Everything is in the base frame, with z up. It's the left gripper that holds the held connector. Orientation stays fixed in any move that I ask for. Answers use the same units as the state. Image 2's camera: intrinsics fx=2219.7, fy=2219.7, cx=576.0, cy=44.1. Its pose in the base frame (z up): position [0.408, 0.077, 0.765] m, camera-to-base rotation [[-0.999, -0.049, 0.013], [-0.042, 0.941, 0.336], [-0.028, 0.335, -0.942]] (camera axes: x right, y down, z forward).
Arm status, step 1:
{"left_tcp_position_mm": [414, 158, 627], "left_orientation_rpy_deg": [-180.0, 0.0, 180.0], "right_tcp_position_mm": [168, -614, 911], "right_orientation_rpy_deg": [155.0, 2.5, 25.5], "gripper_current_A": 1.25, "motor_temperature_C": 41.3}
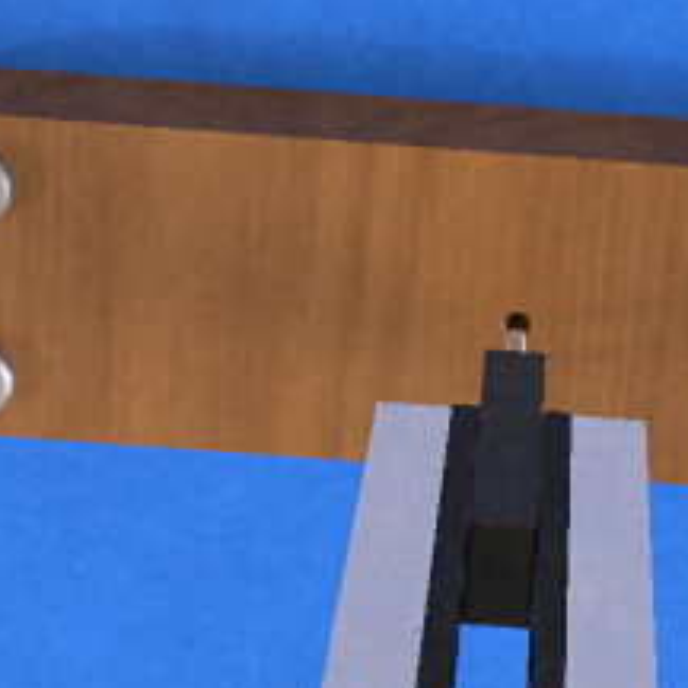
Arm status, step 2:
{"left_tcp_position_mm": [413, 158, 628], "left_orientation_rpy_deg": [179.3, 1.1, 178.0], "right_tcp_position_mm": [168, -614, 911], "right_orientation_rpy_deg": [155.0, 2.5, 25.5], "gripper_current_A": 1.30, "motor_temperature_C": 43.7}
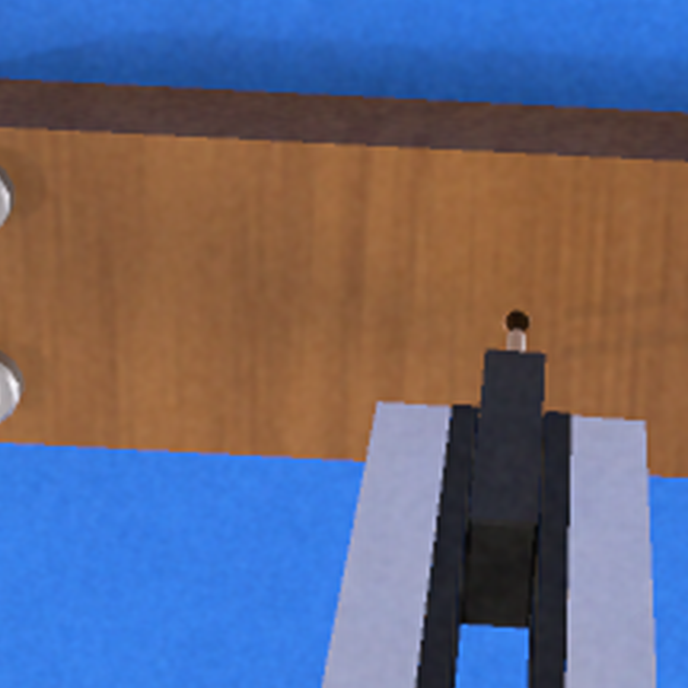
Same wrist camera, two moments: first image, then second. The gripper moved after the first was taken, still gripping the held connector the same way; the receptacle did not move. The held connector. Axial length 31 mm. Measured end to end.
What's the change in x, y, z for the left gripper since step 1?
[-1, 0, 1]
